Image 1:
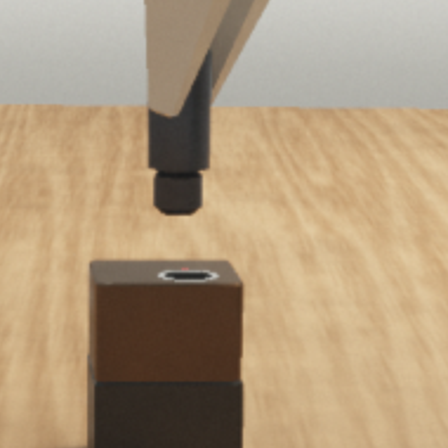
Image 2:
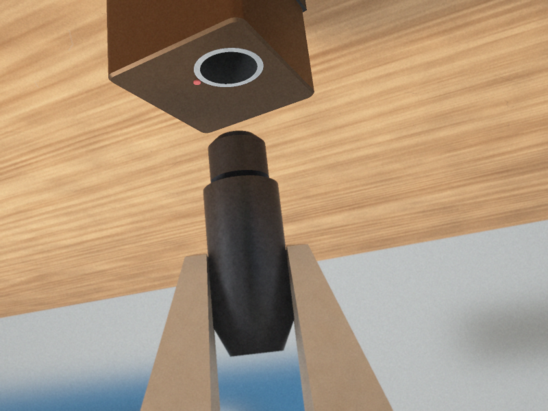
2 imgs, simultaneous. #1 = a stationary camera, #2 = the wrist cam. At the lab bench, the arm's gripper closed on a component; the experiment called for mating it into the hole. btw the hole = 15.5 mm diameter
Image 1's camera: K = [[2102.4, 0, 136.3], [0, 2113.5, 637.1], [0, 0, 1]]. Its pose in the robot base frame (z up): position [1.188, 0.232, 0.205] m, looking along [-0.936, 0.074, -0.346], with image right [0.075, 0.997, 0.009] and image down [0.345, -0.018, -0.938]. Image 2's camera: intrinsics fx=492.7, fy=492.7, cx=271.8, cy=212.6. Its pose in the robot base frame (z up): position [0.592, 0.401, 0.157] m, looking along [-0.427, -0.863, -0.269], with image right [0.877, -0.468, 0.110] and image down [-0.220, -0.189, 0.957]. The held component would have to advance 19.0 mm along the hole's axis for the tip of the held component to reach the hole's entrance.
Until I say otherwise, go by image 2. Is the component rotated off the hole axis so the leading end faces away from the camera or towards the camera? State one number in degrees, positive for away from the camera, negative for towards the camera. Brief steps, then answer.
If it were straight, the component would be seen about 66° from end-on
It's seen about 66° from end-on
Its rear end leans 66 - 66 = 0°
So: 0
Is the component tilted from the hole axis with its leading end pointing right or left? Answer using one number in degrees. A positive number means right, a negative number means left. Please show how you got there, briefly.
Leading end at (236, 139)
50 mm back along its center line: (254, 331)
If it were straight, that would be at (254, 331)
The difference has a component of 0.0 px right
At about 4.19 px/mm, that's 0.0 / 4.19 = 0.0 mm
Its rear end leans asin(0.0 / 50) = 0° that way
So: 0
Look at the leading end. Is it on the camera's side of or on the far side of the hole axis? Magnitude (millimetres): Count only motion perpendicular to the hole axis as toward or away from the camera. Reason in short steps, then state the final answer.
Image 2: leading end at (236, 139), hole at (228, 68)
Image 1: leading end at (177, 213), hole at (188, 275)
Let g be the gap along the axis, d the offset away from image 2's camera, and s the offset to the right in image 2
s ≈ 0.1 mm
In image 2 it looks 18.1 mm out along the axis: 0.85 g + 0.53 d = 18.1
In image 1 it looks -3.6 mm across the axis (right is positive): -0.91 d - 0.41 s = -3.6
Solving: g = 18.9 mm, d = 3.9 mm
So: Far side, 3.9 mm
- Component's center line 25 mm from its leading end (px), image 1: (179, 130)
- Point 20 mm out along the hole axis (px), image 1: (189, 211)
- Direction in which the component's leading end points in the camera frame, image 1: [-0.01, 0.94, 0.35]
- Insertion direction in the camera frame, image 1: [-0.01, 0.94, 0.35]
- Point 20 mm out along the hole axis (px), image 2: (235, 136)
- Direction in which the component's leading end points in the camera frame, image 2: [-0.11, -0.96, 0.27]
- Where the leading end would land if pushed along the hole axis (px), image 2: (229, 76)
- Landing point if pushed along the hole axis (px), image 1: (176, 274)
